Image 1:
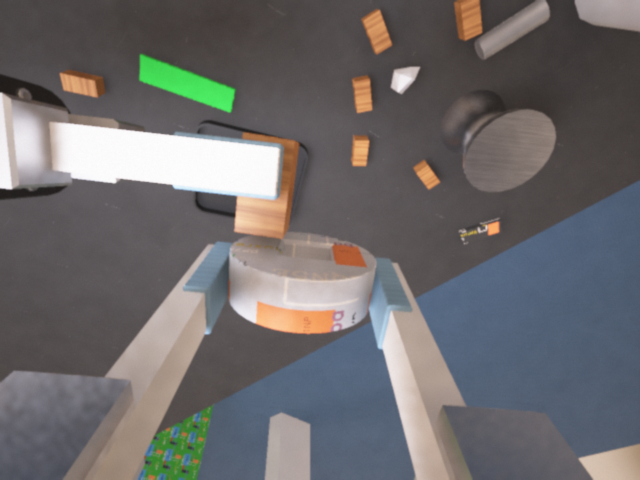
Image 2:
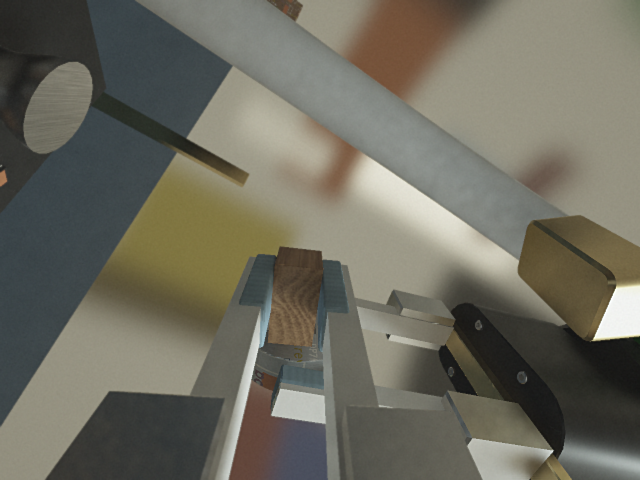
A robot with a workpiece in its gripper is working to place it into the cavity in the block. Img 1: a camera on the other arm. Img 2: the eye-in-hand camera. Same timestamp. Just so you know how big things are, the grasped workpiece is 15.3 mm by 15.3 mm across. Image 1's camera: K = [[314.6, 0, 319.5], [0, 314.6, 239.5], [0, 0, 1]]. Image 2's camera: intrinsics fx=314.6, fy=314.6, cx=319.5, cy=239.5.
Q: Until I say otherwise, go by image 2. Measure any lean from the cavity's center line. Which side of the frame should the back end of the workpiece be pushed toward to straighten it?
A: Right

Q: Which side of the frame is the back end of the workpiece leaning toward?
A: Left

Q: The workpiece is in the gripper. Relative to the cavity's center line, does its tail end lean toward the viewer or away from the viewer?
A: Away

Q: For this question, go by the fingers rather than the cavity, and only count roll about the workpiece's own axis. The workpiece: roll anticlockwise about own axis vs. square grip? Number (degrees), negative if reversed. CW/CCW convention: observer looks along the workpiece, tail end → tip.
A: 0

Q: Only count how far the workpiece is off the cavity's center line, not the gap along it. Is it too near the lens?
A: Yes

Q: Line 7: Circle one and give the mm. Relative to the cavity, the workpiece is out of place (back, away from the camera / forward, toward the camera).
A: Forward, toward the camera, 15.6 mm
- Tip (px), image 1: (263, 230)
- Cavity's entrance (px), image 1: (307, 249)
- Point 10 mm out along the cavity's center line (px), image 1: (310, 220)
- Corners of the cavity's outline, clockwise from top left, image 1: (285, 240), (330, 244), (332, 259), (281, 254)
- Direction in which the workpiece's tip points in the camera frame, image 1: [-0.15, 0.96, 0.24]
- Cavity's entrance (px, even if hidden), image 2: (291, 316)
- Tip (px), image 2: (291, 331)
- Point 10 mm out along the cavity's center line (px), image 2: (294, 296)
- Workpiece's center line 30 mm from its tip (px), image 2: (300, 257)
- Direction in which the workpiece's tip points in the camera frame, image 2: [-0.13, 0.93, 0.34]
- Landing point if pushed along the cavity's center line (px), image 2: (289, 341)
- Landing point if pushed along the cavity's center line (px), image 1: (262, 243)

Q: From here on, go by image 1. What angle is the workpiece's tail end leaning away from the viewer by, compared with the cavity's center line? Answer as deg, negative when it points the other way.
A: 1

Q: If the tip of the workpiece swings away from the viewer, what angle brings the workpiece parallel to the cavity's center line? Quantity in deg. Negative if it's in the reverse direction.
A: 1
